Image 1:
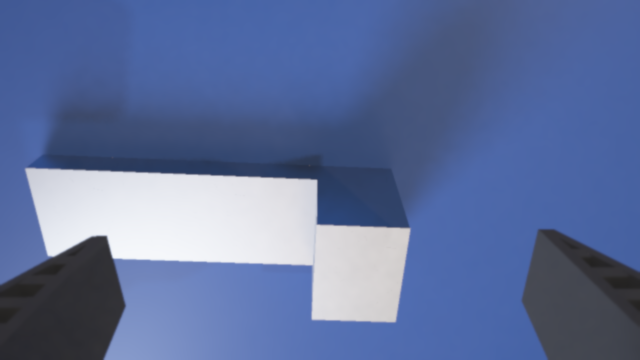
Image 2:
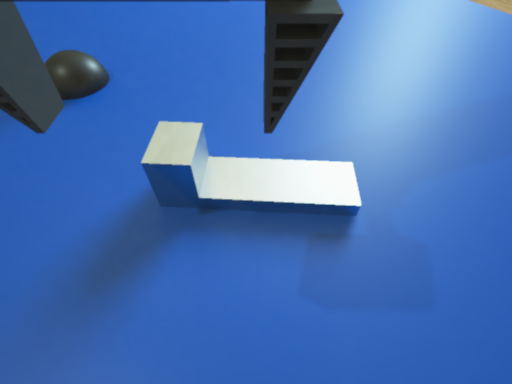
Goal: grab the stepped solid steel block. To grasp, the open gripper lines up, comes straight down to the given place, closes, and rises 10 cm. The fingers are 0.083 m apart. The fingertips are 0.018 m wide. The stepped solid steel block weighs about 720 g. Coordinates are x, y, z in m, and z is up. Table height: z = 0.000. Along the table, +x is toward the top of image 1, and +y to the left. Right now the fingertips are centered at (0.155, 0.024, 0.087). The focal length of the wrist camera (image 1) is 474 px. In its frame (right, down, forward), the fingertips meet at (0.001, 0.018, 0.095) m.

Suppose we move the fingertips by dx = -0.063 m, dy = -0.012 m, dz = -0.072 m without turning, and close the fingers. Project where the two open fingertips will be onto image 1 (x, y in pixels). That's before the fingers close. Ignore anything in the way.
(246, 285) and (455, 282)

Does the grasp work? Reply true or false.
true

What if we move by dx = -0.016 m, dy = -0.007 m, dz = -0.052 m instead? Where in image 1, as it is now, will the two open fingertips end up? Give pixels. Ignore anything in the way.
(212, 208) and (475, 205)

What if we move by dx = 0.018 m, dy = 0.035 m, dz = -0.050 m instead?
(44, 105) and (343, 101)

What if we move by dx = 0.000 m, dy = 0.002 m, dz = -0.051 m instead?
(175, 163) and (454, 159)

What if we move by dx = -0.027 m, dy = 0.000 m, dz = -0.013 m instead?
(157, 325) and (486, 321)

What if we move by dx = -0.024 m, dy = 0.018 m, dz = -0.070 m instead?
(153, 202) and (387, 199)
